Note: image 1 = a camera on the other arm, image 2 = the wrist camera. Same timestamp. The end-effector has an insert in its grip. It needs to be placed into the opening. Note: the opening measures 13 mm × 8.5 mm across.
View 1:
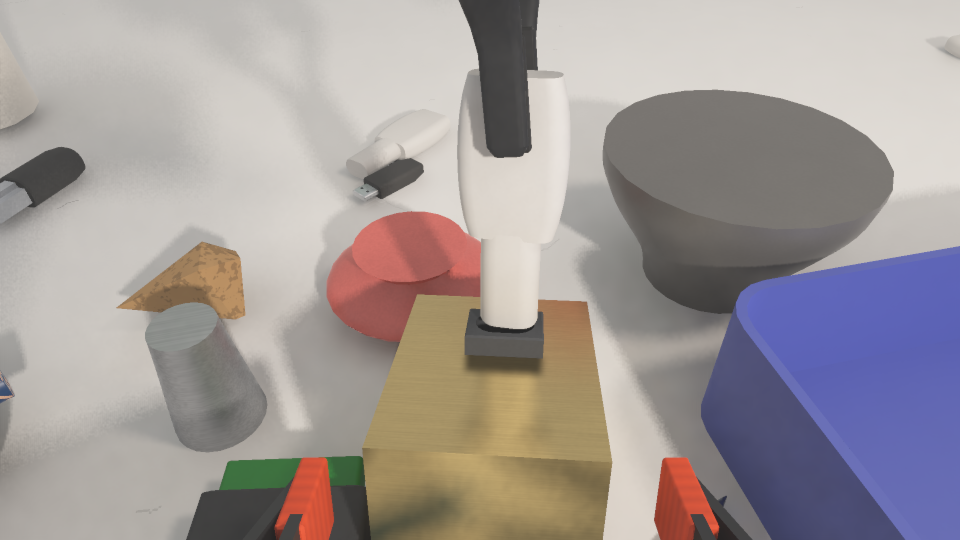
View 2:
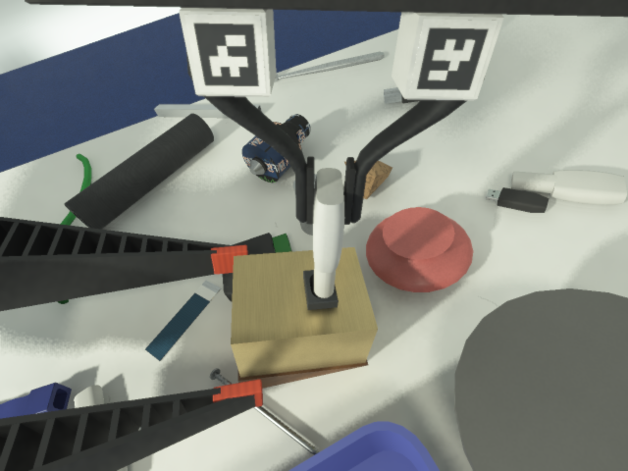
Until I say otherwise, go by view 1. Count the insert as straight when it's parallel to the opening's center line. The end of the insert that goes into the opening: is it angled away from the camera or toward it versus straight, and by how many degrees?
Away from the camera, 2°

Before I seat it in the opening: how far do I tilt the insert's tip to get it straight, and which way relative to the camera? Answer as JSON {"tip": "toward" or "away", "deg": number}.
{"tip": "toward", "deg": 2}

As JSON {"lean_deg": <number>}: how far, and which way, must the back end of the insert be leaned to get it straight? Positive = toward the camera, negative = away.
{"lean_deg": -2}

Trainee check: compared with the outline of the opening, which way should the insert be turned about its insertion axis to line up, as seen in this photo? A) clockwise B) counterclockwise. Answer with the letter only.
B

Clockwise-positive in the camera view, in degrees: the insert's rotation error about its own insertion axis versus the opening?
8°

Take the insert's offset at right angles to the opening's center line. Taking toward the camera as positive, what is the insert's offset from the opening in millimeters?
-1.3 mm

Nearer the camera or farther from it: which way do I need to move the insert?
Nearer the camera.

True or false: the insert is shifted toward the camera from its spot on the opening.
False

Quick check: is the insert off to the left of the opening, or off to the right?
It's off to the right.
